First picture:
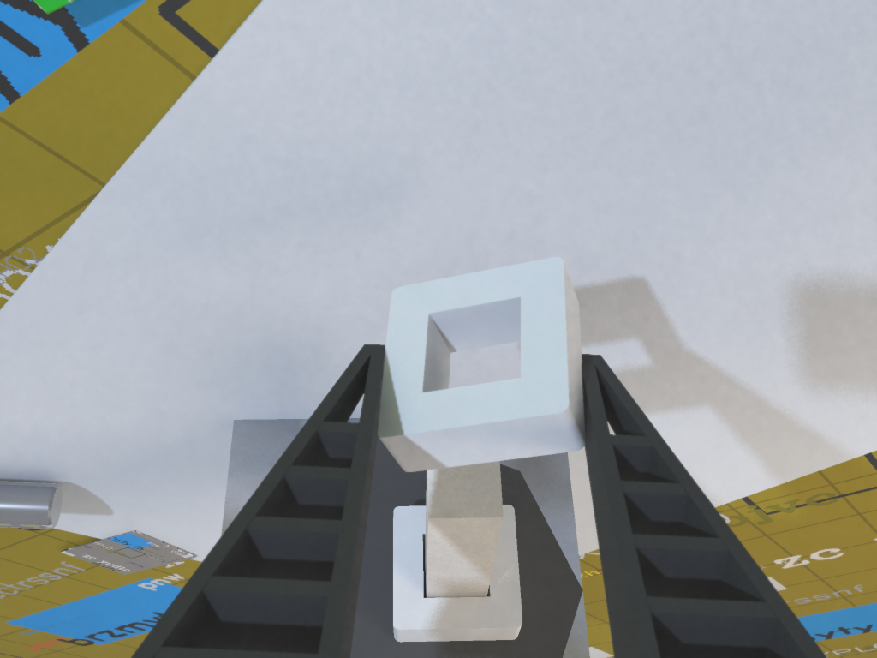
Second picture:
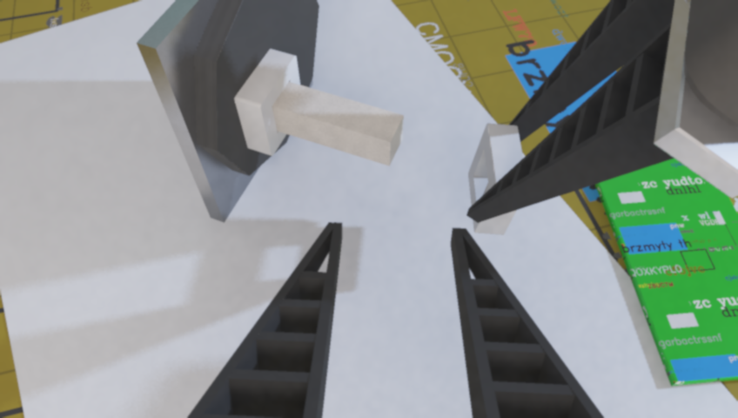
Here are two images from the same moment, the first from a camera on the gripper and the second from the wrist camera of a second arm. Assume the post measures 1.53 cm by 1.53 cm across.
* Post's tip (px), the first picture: [464, 483]
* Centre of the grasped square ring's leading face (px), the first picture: [493, 383]
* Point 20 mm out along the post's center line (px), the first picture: [468, 440]
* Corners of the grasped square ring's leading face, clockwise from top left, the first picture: [415, 326], [578, 297], [586, 450], [401, 474]
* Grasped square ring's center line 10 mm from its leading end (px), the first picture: [475, 350]
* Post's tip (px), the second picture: [396, 141]
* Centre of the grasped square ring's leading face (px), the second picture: [480, 178]
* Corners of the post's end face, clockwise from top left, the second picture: [403, 115], [402, 139], [389, 166], [390, 142]
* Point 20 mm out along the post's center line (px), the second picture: [443, 155]
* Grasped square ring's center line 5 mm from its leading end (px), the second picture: [492, 179]
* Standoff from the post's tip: 37.1 mm
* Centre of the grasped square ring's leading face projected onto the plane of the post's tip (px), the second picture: [393, 151]
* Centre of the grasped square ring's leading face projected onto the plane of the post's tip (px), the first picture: [481, 470]
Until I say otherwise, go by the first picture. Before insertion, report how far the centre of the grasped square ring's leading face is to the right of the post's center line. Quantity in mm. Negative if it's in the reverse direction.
3.2
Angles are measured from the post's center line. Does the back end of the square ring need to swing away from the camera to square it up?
No
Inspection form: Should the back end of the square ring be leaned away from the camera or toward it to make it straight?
The back end should be leaned 3° toward the camera.
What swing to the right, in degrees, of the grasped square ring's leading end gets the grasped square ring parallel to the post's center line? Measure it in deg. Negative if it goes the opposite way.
-21
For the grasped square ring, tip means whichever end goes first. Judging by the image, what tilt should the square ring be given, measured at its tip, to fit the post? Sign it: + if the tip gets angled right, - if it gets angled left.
-21°
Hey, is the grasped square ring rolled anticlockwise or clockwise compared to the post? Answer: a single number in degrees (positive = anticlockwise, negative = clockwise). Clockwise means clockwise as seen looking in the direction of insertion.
-4
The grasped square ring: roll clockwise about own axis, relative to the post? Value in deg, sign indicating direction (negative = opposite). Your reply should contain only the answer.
4
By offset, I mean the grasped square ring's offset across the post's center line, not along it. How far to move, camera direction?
3.4 mm toward the camera.
